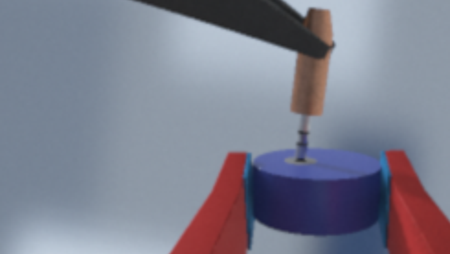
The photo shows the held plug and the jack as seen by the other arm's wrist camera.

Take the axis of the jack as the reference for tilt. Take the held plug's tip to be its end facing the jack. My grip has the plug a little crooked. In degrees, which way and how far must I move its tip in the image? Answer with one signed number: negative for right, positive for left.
-5.7°

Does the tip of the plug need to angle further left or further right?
Further right

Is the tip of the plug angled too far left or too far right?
Too far left
